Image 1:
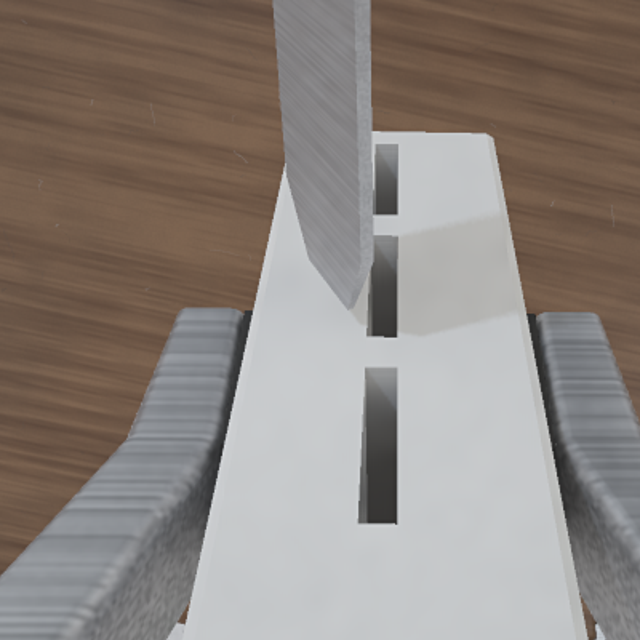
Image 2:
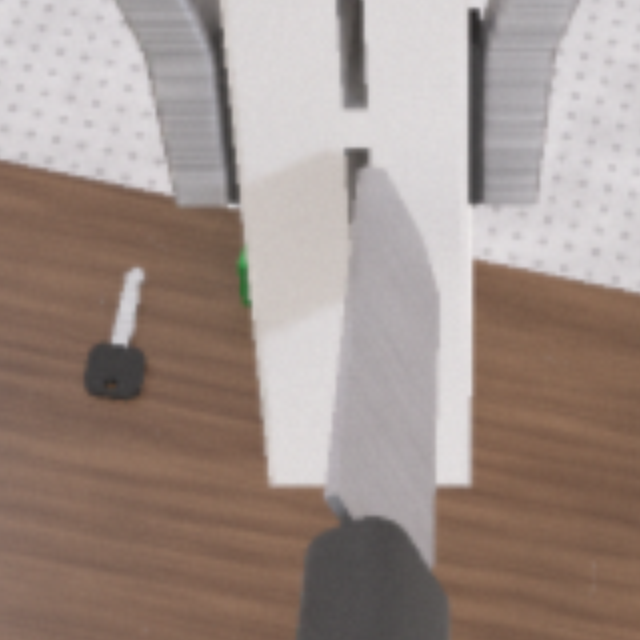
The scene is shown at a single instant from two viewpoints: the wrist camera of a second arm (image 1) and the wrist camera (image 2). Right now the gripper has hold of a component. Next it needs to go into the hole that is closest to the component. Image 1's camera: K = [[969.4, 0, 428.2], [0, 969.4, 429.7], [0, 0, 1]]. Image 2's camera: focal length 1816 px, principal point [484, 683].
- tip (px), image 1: [330, 283]
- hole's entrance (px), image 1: [383, 282]
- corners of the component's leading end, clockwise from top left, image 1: [308, 259], [314, 258], [353, 308], [347, 310]
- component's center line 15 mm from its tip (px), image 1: [323, 149]
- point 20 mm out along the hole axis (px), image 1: [383, 104]
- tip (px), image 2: [402, 204]
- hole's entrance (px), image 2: [361, 225]
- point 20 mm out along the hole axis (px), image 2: [353, 308]
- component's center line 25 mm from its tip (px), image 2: [395, 305]
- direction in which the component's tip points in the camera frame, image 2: [0.00, -0.67, 0.74]
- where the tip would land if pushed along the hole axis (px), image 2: [402, 195]
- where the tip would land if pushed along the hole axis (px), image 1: [331, 302]
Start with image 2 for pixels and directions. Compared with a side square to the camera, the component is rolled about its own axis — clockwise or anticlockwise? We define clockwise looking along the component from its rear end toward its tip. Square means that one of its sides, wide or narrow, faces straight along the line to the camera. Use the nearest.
anticlockwise
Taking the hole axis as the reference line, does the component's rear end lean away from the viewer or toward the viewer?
toward
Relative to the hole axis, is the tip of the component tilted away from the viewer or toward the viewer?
away
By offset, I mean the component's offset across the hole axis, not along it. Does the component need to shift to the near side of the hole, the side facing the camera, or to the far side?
far
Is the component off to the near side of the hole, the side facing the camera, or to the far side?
near
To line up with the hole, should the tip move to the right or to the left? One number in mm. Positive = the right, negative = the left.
-5.0
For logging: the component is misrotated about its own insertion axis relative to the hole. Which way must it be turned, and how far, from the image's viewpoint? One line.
clockwise 25.3 degrees
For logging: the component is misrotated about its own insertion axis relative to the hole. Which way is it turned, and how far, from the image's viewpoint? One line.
counterclockwise 25.3 degrees
